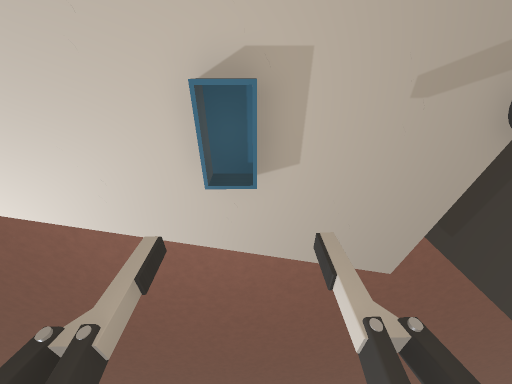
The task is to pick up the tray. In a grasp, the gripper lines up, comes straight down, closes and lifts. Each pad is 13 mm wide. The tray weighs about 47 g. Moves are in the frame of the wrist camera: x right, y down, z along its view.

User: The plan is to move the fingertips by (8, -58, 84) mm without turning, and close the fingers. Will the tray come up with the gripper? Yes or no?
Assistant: No

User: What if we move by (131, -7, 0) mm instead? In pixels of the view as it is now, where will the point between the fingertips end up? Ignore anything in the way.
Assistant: (446, 230)

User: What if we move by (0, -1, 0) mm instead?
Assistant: (239, 240)
